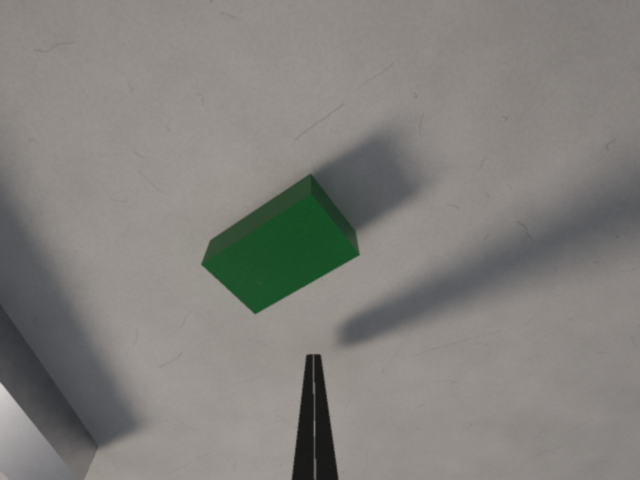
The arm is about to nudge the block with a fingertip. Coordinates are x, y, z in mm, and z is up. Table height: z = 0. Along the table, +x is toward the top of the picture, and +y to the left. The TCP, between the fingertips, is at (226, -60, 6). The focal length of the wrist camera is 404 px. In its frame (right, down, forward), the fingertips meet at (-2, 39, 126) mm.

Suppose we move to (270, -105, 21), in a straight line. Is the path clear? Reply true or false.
true
